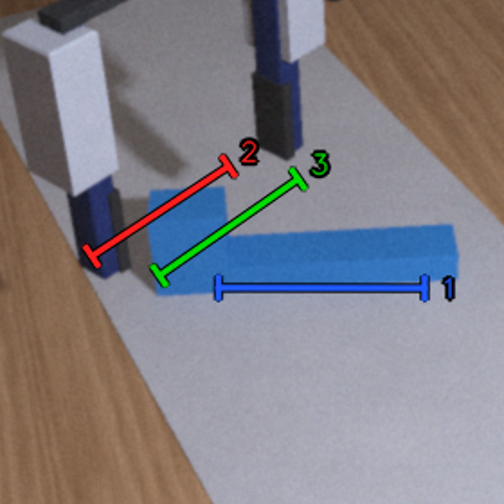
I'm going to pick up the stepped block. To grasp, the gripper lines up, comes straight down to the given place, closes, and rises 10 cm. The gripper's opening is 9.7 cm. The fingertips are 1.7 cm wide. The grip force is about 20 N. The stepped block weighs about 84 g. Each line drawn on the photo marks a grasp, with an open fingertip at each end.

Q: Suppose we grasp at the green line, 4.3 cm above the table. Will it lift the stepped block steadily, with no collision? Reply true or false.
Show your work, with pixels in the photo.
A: Open fingertips: [159, 275] and [298, 178]
Way in: clear.
The fingers overlap it by 0.4 cm from their tips.
They meet a corner or a slope.
That's too steep for friction to hold.
Answer: false
